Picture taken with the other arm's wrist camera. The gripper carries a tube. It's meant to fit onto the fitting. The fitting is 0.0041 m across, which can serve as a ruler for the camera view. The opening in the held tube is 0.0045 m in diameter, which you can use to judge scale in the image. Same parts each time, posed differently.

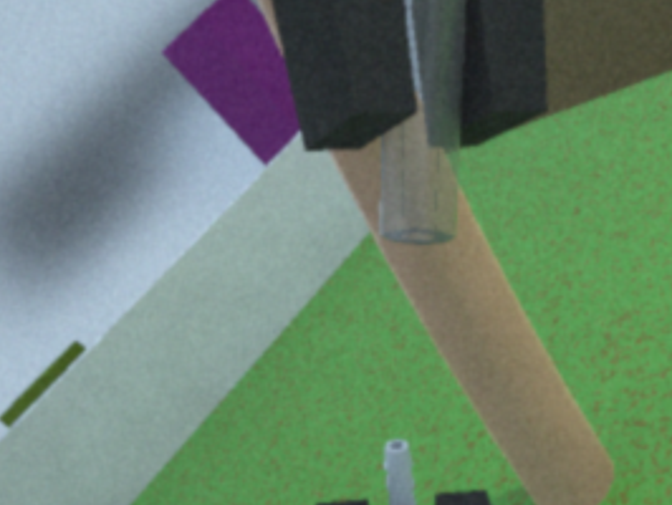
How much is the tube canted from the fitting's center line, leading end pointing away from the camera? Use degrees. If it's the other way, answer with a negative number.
-7.8
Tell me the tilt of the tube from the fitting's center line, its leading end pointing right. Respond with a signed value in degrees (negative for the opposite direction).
-6.0
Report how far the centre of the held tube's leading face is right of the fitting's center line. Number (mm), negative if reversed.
5
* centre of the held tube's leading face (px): (418, 236)

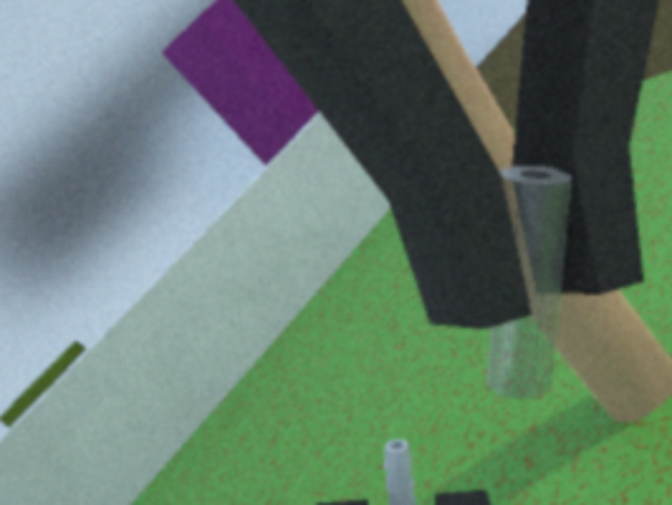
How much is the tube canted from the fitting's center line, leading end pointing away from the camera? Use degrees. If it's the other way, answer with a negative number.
-2.5
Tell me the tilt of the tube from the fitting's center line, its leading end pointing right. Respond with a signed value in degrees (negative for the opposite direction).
-5.7
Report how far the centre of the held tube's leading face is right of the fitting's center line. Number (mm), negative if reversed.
18
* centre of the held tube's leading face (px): (519, 385)

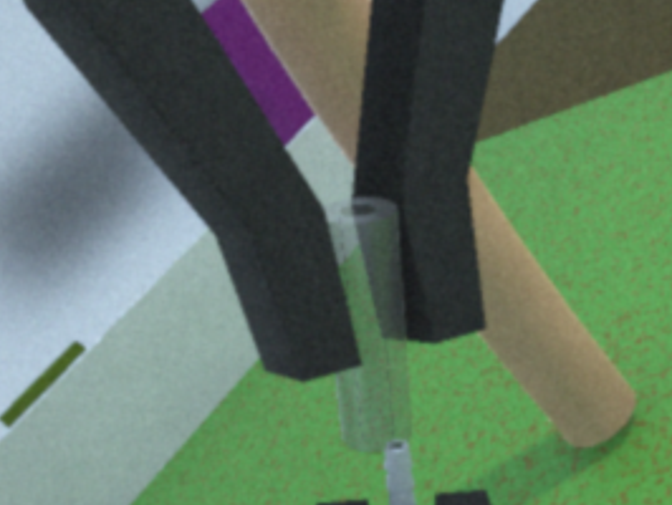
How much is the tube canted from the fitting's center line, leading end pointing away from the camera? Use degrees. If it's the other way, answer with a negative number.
0.2
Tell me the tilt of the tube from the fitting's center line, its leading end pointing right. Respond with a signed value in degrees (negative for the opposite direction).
-0.8
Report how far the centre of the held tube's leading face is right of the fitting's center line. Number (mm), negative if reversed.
-2
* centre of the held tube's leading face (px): (377, 434)
